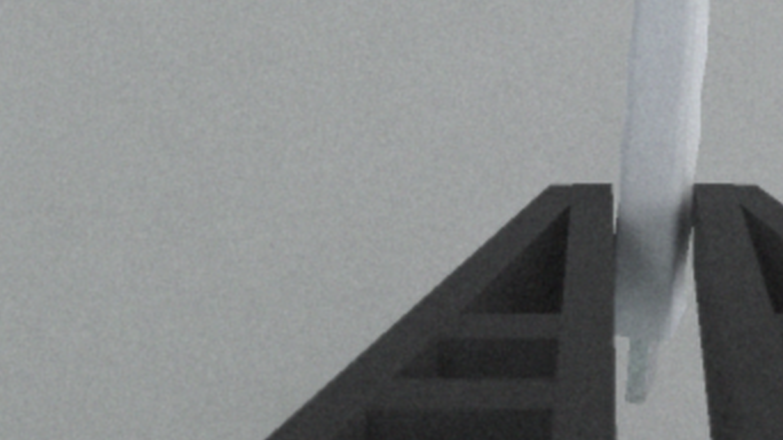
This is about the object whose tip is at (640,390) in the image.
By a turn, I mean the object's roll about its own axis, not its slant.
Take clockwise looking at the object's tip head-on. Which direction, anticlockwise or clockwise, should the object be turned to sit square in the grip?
Clockwise
